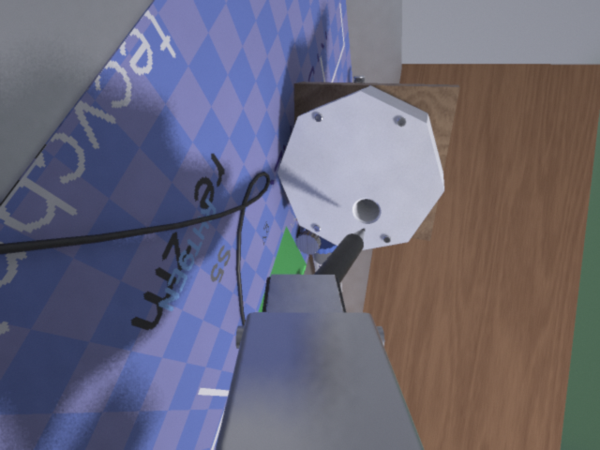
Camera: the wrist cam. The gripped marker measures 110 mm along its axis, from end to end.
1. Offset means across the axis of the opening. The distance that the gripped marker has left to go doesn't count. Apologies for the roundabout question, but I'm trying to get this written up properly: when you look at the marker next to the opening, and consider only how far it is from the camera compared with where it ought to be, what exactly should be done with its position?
Move it closer to the camera
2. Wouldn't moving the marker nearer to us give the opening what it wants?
Yes
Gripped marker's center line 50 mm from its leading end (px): [335, 268]
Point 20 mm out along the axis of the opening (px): [360, 225]
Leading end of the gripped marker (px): [364, 228]
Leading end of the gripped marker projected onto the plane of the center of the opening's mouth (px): [367, 221]
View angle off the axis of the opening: 25.7 deg
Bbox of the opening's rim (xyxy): [354, 199, 379, 222]
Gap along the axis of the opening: 10.2 mm
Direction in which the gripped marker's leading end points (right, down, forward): [0.42, -0.34, 0.84]
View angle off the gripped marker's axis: 26.1 deg
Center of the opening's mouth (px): [366, 211]
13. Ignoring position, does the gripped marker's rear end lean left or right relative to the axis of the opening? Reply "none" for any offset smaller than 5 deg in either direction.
Left
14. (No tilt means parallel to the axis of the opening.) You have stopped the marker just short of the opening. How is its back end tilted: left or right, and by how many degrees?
Left, 6.5°
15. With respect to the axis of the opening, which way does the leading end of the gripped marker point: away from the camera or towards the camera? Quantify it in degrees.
Away, 3.2 deg
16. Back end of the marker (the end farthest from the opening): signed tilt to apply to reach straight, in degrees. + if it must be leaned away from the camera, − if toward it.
3.2°
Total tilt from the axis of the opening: 7.3 deg
